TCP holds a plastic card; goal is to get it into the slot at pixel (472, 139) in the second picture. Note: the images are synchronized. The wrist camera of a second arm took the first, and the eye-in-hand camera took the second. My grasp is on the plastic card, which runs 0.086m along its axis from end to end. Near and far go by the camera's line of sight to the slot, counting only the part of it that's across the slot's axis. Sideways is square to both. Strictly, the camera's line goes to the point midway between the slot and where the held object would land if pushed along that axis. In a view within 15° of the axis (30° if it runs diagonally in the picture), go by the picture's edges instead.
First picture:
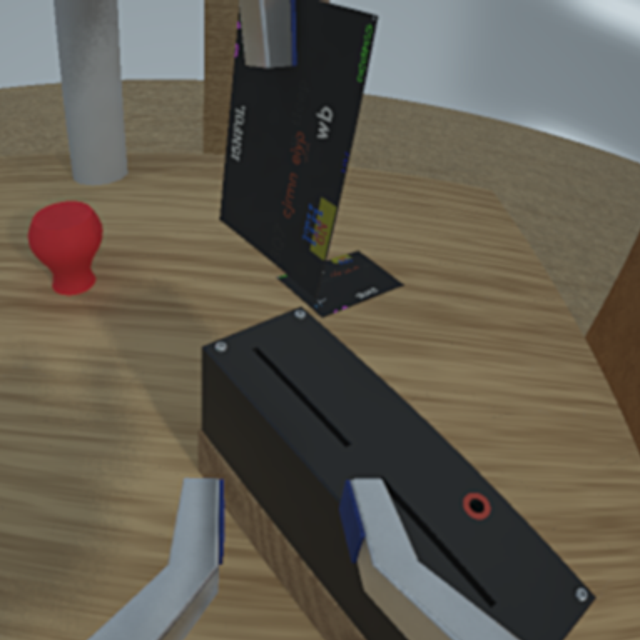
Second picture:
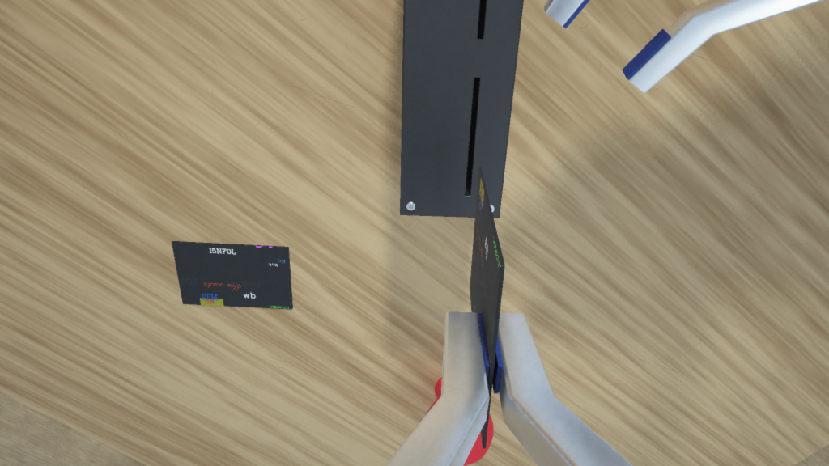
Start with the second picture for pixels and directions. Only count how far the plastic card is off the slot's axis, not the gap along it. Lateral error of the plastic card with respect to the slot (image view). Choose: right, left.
Left
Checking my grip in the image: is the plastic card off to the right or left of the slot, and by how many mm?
Left, 11 mm
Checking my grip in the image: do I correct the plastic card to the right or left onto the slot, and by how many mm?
Right, 11 mm
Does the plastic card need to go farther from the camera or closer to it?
Closer to the camera, by 26 mm.
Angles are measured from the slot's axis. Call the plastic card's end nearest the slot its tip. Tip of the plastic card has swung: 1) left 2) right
2
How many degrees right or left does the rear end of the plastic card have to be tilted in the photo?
2° right.
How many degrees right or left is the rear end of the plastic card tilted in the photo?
2° left.
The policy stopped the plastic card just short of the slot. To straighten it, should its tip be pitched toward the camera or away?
Its tip should be pitched toward the camera.
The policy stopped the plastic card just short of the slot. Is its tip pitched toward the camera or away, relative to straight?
Its tip is pitched away from the camera.
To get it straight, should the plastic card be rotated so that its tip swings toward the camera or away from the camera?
Toward the camera
